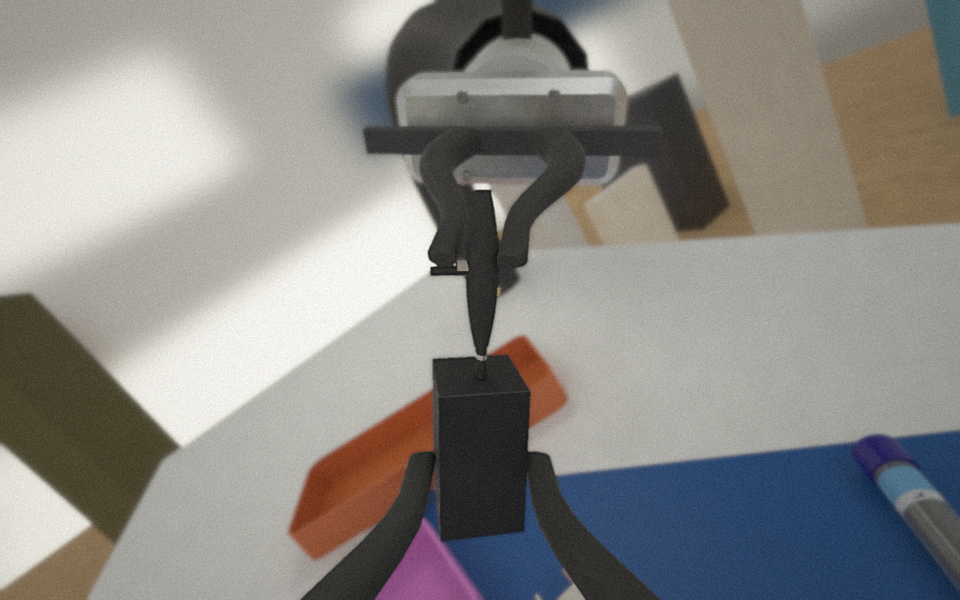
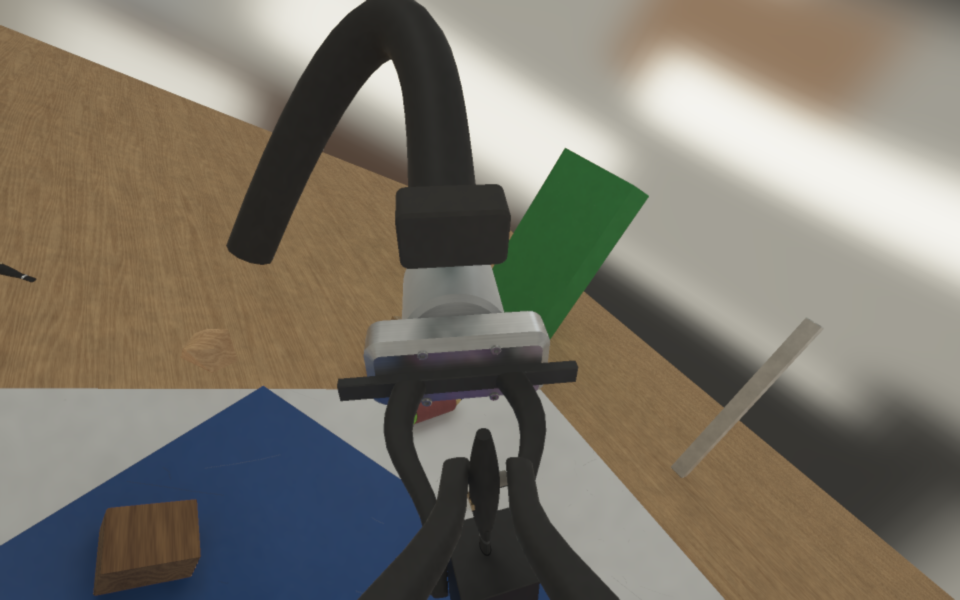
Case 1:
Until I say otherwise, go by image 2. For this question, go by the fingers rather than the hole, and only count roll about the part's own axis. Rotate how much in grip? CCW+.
-17°

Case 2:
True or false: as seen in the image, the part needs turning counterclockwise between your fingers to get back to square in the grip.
False

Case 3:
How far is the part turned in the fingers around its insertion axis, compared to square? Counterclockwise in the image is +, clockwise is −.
17°
